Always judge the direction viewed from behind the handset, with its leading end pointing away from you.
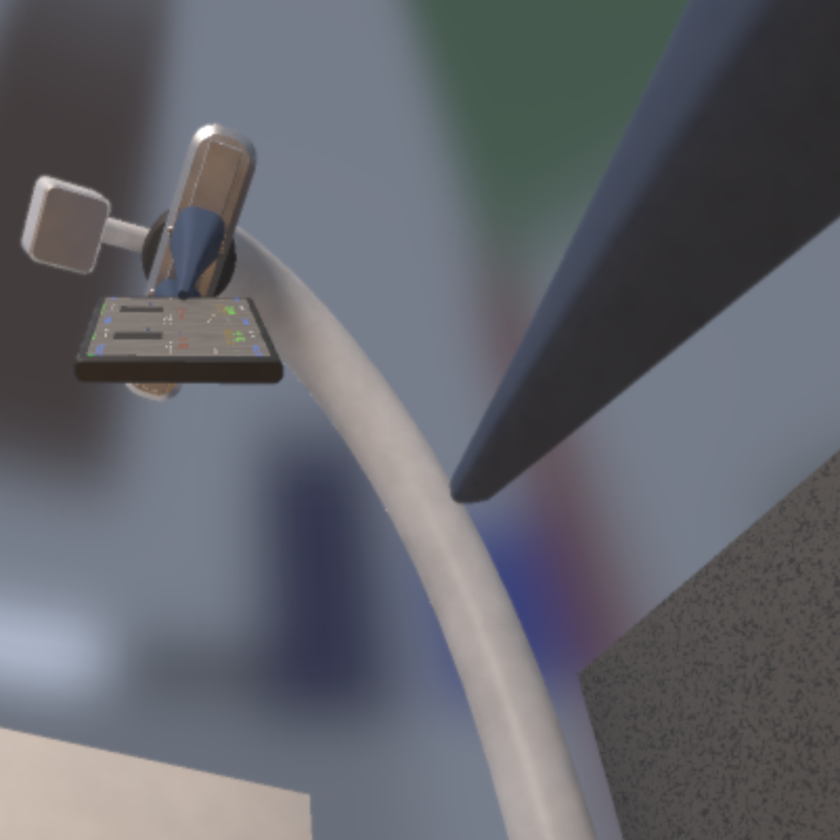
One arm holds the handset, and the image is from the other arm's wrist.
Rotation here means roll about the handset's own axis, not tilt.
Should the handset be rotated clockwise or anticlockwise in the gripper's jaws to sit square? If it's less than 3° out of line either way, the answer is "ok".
Anticlockwise
